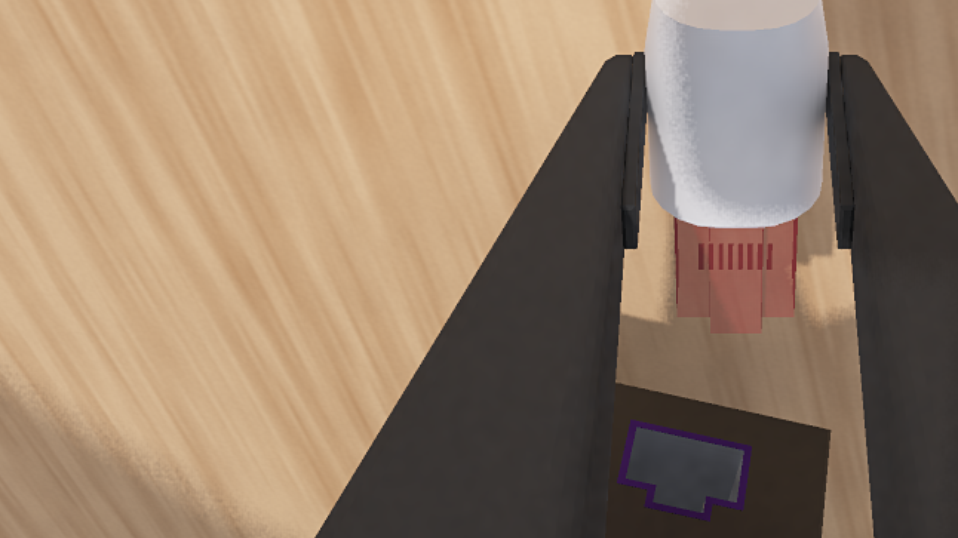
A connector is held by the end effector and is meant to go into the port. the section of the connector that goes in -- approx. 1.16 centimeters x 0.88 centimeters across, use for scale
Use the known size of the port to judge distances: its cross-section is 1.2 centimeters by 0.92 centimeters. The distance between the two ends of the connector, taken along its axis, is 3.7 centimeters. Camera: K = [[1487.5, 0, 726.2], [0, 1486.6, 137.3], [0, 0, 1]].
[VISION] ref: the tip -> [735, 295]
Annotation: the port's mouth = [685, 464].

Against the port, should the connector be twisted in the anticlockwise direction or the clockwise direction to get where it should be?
clockwise

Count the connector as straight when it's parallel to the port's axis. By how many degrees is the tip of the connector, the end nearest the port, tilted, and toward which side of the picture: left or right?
11° to the right

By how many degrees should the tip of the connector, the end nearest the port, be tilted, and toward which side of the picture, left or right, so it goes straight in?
11° to the left

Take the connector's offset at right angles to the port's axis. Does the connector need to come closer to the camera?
Yes.

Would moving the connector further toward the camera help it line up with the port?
Yes

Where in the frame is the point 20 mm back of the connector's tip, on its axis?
[736, 141]

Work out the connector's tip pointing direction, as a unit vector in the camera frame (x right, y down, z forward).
[0.00, 0.78, 0.63]

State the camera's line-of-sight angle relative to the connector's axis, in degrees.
45

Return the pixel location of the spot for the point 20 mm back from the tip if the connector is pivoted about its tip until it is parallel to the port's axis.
[776, 149]

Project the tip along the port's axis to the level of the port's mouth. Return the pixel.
[698, 426]
